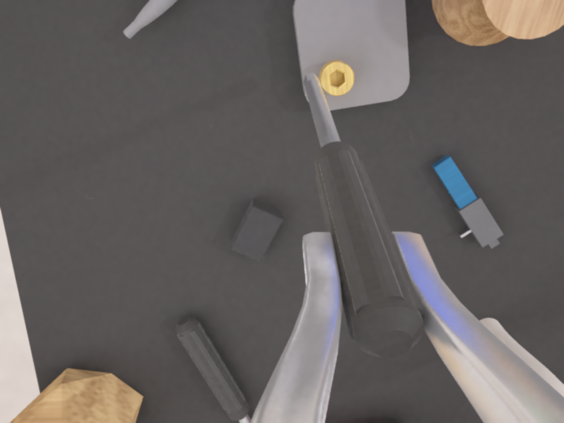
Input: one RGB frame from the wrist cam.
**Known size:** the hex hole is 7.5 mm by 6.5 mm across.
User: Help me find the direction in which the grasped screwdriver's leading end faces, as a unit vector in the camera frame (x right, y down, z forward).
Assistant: [-0.05, -0.54, 0.84]

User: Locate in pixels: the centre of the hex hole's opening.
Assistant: [337, 79]

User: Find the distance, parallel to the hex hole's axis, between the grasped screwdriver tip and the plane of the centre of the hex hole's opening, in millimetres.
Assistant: Hard to tell from nearly end-on: probably 0 to 8 mm. A side view would settle it.

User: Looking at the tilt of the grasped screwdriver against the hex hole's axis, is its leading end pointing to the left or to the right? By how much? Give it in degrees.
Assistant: Left, 1°

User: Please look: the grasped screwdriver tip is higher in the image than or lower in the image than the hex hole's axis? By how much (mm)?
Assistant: Higher, 0.3 mm

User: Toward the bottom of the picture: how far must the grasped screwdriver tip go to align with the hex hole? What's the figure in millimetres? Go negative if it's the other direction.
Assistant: 0.3

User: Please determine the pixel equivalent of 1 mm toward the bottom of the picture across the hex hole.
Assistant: 2.3

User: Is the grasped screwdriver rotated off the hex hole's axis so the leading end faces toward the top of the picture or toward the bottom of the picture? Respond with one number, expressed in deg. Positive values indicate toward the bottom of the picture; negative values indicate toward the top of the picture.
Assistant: -11

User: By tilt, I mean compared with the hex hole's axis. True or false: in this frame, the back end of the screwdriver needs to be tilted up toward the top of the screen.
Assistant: True

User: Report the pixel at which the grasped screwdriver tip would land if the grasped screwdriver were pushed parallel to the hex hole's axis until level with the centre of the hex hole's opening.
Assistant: [310, 78]

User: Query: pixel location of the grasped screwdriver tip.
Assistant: [310, 79]

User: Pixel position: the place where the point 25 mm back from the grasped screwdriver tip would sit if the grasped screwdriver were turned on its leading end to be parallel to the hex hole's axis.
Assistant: [315, 87]
